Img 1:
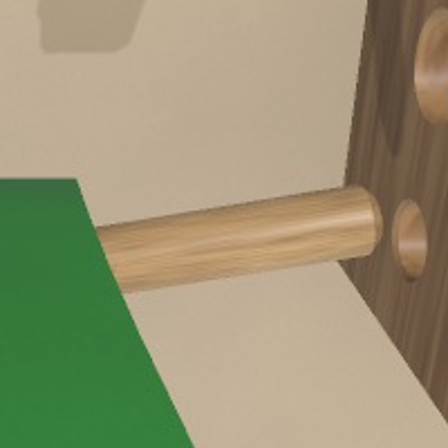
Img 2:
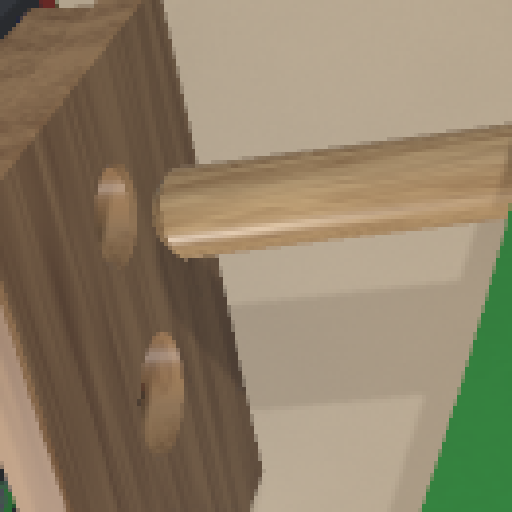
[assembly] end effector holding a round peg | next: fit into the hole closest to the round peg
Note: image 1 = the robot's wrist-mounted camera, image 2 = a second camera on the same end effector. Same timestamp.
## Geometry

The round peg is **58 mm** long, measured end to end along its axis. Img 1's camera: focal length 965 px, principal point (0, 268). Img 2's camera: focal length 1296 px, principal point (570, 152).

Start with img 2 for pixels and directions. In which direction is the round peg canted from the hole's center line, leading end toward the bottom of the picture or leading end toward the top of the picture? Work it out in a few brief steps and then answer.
Leading end at (166, 215)
30 mm back along its center line: (442, 179)
If it were straight, that would be at (448, 205)
The difference has a component of 25.4 px toward the top of the picture
At about 9.57 px/mm, that's 25.4 / 9.57 = 2.7 mm
Its tail end leans asin(2.7 / 30) = 5° that way, so its leading end points toward the bottom of the picture
So: down
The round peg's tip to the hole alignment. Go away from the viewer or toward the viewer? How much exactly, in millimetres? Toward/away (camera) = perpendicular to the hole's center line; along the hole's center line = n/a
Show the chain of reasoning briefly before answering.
Img 2: leading end at (166, 215), hole at (117, 215)
Img 1: leading end at (373, 217), hole at (408, 240)
Let g be the gap along the axis, d the offset away from img 2's camera, and s the offset downward in img 2
s ≈ 0.1 mm
In img 2 it looks 5.0 mm out along the axis: 0.93 g + 0.36 d = 5.0
In img 1 it looks -3.3 mm across the axis (down is positive): -0.85 d - 0.52 s = -3.3
Solving: g = 3.9 mm, d = 3.8 mm
So: 3.8 mm toward
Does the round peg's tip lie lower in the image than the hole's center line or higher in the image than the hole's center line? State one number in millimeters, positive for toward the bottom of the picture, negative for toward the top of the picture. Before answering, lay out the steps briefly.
Leading end at (166, 215), hole at (117, 215)
Gap along the axis ≈ 3.9 mm
Pushed straight in, it lands at (130, 216)
Its miss has a component of 1.2 px toward the bottom of the picture
Scale that way ≈ 9.55 px/mm
Offset = 1.2 / 9.55 = 0.1 mm
So: 0.1
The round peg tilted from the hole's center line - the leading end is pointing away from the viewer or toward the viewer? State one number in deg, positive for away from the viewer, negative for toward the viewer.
5
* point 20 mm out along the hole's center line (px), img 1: (258, 247)
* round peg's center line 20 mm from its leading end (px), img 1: (225, 241)
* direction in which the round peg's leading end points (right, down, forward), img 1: [0.99, -0.16, -0.05]
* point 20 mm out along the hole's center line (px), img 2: (309, 208)
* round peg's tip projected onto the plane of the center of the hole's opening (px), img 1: (402, 216)
